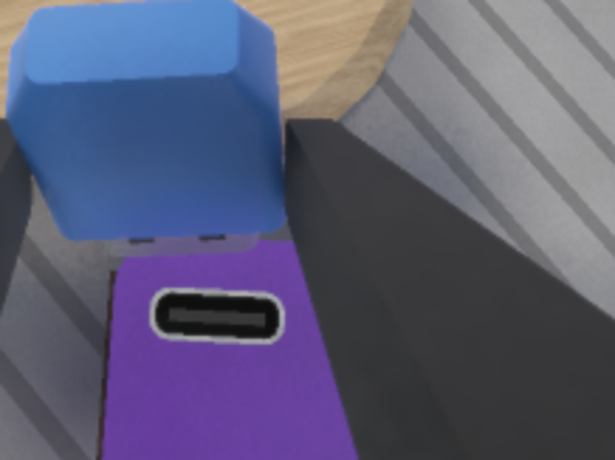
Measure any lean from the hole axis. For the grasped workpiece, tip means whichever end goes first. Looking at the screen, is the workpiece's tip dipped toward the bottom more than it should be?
Yes

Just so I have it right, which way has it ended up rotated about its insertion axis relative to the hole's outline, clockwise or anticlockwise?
Anticlockwise

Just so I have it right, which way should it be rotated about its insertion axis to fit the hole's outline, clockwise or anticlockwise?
Clockwise

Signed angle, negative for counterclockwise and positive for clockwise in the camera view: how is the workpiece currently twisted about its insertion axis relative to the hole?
-3°

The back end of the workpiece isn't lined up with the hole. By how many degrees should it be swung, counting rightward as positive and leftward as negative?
+7°

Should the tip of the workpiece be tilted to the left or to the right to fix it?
The tip should be tilted to the left.

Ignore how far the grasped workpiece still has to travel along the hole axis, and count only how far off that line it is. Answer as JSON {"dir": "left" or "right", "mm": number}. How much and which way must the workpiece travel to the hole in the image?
{"dir": "right", "mm": 6.0}

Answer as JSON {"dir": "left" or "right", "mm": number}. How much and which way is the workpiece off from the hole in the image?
{"dir": "left", "mm": 6.0}

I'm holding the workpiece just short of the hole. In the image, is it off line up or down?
down
